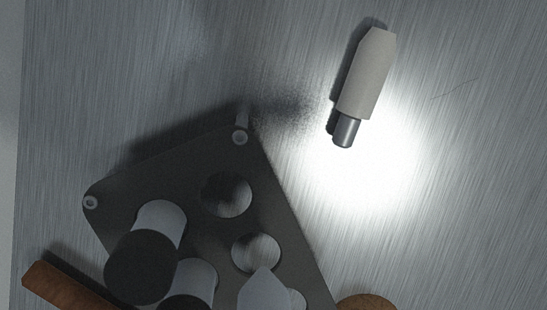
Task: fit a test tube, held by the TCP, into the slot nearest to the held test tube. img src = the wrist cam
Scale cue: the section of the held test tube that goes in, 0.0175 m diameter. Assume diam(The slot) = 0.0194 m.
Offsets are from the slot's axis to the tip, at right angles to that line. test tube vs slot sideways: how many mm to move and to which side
2.9 mm, left
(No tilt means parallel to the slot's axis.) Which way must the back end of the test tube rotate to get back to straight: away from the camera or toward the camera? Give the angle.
Toward the camera, 3°
